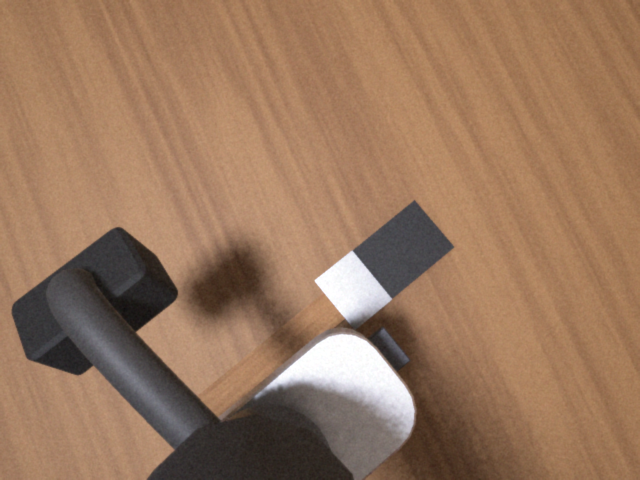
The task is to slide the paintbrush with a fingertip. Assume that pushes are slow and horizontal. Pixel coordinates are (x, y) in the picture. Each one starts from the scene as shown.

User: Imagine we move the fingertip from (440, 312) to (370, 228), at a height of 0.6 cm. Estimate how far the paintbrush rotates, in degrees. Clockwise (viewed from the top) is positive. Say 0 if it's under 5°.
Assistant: -26

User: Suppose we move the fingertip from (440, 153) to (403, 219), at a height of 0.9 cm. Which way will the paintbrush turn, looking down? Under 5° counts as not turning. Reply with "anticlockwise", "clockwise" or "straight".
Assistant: straight

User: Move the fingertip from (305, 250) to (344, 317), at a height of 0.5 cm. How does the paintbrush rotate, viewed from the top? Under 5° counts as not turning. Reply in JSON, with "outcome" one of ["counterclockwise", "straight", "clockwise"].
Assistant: {"outcome": "clockwise"}

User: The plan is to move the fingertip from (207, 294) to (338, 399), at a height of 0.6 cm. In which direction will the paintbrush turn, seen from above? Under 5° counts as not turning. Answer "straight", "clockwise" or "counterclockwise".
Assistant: counterclockwise

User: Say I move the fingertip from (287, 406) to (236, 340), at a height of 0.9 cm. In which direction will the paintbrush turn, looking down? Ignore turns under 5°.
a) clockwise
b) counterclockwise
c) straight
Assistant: a

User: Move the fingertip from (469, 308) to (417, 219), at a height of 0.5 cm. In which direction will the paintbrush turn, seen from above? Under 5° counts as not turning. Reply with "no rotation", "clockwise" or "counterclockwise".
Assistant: counterclockwise
